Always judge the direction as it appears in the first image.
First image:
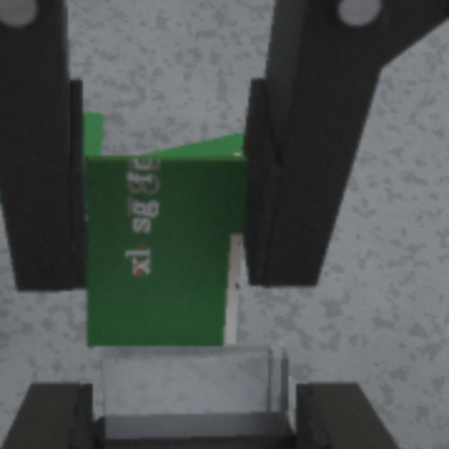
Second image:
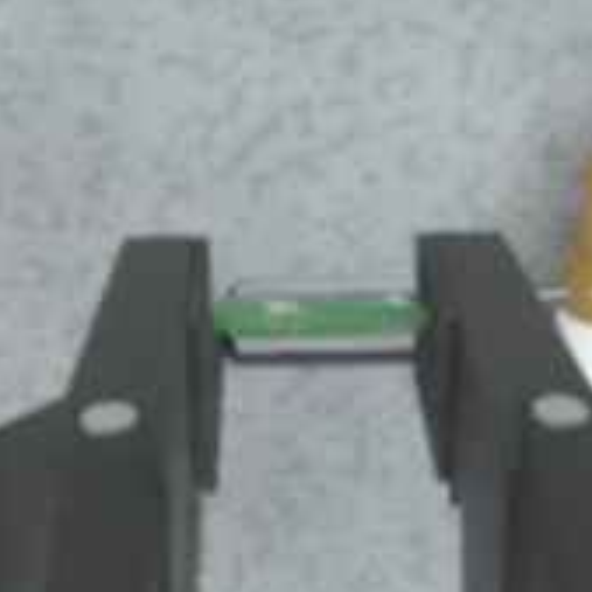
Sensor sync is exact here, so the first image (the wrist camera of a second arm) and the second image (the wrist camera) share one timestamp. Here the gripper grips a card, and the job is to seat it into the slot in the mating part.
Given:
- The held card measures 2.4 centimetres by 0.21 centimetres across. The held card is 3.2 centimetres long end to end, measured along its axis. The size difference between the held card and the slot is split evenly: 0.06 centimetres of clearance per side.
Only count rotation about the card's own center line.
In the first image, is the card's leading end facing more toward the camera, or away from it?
away
